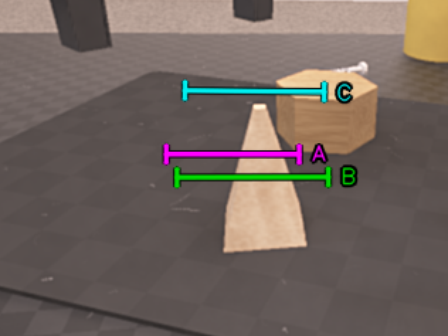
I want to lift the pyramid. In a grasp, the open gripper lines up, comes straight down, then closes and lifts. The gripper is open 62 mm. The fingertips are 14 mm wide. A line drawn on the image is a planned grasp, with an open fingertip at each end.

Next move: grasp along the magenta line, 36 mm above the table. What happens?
It's held firmly, and lifts cleanly.
